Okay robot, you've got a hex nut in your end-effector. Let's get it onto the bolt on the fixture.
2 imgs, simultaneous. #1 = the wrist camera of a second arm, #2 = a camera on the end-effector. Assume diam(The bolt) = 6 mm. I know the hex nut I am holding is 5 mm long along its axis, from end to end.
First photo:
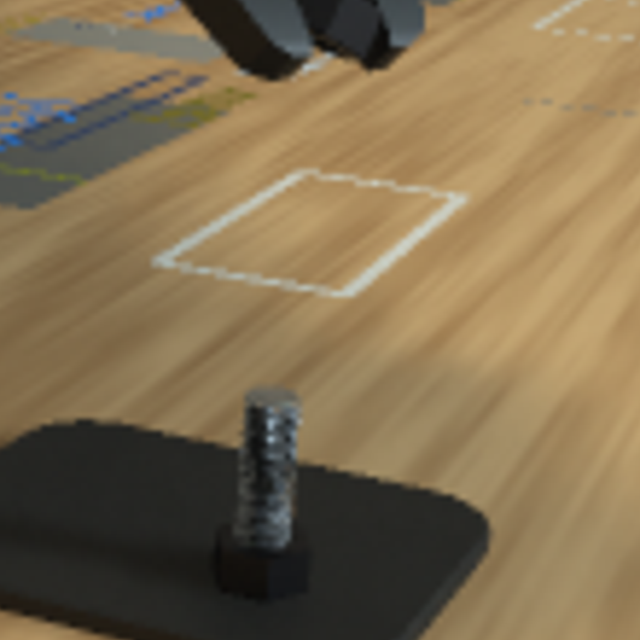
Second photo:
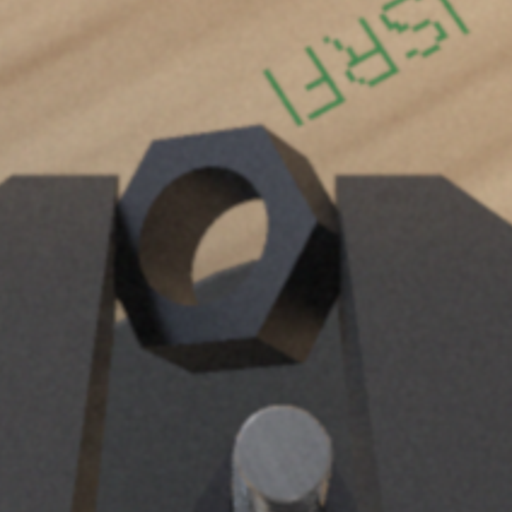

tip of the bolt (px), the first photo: [272, 395]
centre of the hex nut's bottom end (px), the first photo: [313, 40]
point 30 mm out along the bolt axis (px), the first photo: [292, 107]
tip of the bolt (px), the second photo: [283, 452]
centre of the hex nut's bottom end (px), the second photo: [253, 266]
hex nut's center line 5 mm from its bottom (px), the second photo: [203, 235]
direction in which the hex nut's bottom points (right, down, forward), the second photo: [0.46, 0.41, 0.79]
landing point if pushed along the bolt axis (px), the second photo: [247, 454]
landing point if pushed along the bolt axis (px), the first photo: [288, 391]
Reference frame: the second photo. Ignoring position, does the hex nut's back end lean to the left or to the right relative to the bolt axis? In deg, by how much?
27° left
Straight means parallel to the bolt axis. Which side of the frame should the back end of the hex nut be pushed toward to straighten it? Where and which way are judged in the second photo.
Right
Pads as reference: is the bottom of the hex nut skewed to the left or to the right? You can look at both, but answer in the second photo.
right
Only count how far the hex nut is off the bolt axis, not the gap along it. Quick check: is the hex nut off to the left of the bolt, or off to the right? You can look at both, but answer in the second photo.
It's off to the left.
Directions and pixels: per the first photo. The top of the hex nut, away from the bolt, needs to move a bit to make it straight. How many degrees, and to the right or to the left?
20° to the left
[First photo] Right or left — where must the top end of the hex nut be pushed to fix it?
It must be pushed to the left.
